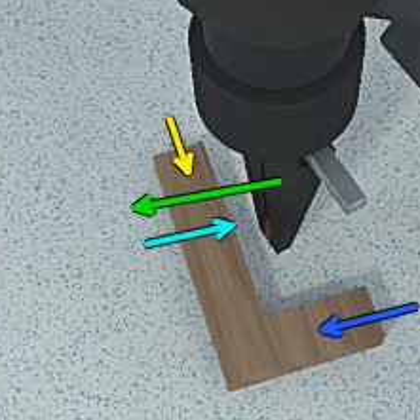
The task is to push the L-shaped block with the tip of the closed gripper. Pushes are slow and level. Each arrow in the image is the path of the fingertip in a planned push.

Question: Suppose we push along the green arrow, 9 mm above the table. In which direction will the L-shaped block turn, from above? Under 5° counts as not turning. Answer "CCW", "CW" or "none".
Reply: CCW
